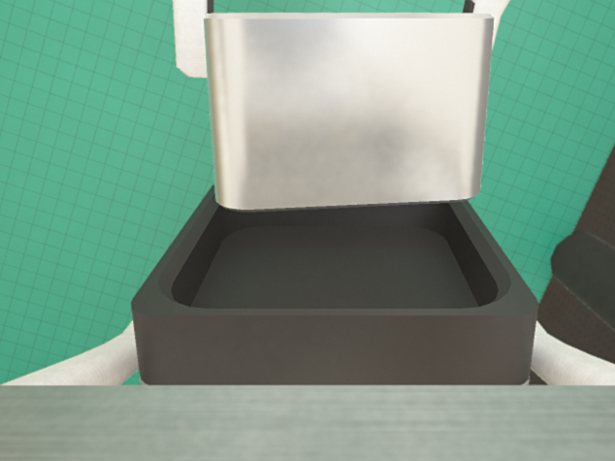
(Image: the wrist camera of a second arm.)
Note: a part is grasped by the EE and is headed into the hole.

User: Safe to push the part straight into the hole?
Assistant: Not yet. Roll the part 7° clockwise, as seen from its rear end. Shift the part 14.1 mm closer to the camera. Then slide it straight in.

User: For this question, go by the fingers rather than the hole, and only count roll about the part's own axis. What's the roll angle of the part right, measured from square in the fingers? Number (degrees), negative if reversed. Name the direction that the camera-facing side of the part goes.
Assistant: 0
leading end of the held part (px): (337, 167)
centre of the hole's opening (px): (334, 228)
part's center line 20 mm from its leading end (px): (337, 84)
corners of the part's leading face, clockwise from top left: (233, 144), (413, 138), (485, 200), (217, 213)
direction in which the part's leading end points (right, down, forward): [0.00, 0.96, 0.28]
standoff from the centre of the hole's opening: 9.7 mm
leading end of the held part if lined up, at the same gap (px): (334, 186)
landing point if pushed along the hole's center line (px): (337, 205)
